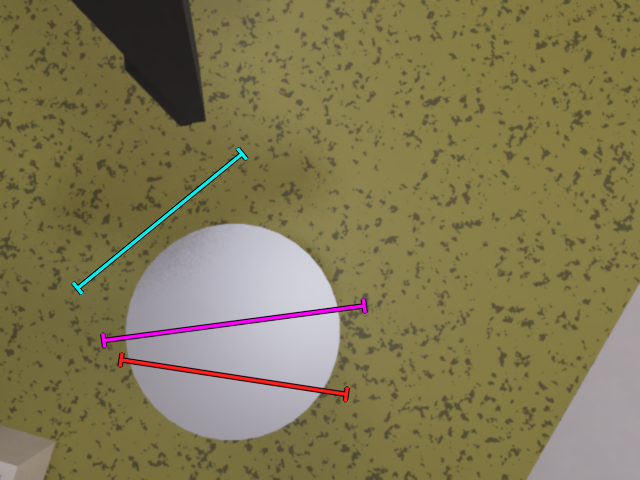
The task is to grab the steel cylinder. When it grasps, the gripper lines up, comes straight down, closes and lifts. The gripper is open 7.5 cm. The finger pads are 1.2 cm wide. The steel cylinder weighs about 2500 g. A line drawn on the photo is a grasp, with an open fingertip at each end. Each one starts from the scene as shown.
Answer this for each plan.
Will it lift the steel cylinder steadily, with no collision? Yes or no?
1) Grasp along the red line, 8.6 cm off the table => No
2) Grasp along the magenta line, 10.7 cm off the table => No
